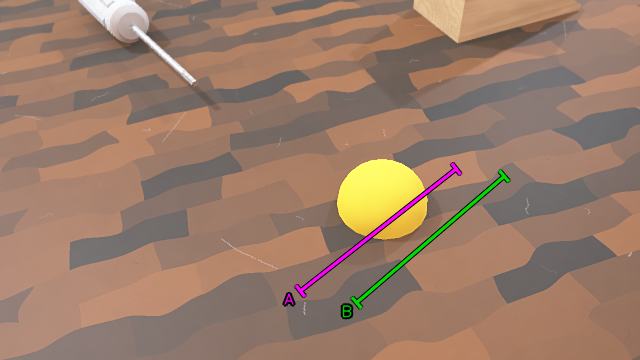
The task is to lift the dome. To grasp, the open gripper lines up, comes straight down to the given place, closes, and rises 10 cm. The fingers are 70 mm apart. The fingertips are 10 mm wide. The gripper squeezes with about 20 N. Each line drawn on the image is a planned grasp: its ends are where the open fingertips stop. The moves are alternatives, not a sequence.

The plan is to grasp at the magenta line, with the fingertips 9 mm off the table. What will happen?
It slips out as the fingers close.

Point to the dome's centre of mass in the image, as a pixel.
(382, 192)

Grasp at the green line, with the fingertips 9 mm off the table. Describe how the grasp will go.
The fingers miss it, and close on air.
